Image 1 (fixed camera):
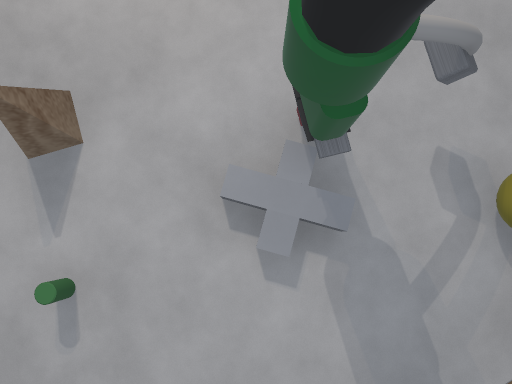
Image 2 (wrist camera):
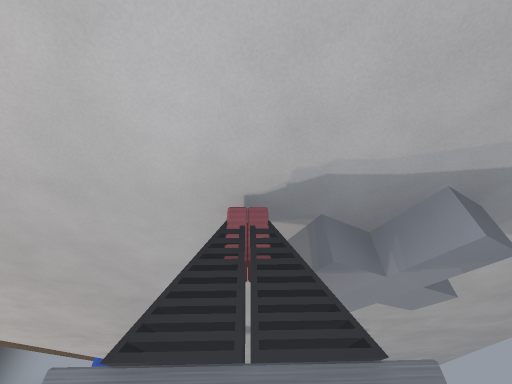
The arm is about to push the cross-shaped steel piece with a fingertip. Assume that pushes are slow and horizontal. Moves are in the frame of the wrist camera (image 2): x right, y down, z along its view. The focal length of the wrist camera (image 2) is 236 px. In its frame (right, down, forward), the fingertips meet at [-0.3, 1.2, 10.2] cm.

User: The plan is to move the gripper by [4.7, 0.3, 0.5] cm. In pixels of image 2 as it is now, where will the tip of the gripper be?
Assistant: [353, 225]

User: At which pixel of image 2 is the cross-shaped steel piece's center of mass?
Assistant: [373, 269]

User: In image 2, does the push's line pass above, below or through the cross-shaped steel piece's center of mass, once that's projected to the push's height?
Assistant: Above it

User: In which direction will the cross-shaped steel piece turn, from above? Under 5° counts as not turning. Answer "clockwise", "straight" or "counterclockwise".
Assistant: clockwise
